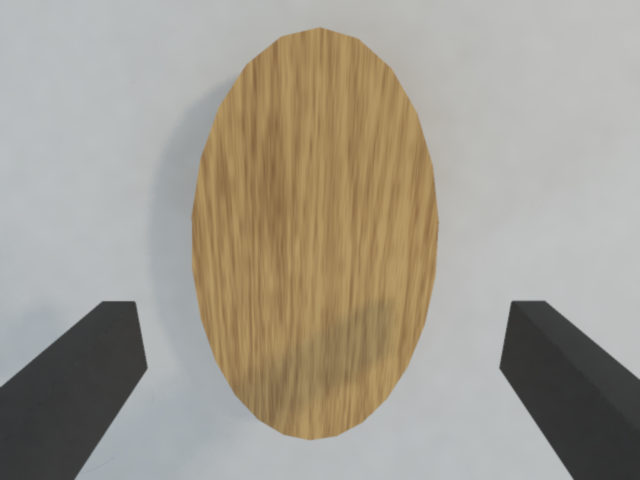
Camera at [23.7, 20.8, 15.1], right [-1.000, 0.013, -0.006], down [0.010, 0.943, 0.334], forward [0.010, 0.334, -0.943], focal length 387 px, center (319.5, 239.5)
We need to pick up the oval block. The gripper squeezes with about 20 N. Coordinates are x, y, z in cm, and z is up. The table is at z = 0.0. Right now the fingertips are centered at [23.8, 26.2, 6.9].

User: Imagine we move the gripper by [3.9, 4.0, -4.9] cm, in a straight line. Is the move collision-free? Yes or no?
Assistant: No

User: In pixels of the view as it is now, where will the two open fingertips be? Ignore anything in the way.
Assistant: [115, 353] and [338, 352]

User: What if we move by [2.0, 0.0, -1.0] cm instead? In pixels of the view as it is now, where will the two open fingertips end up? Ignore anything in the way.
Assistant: [84, 317] and [415, 316]

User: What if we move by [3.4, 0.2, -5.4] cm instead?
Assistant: [116, 262] and [350, 262]
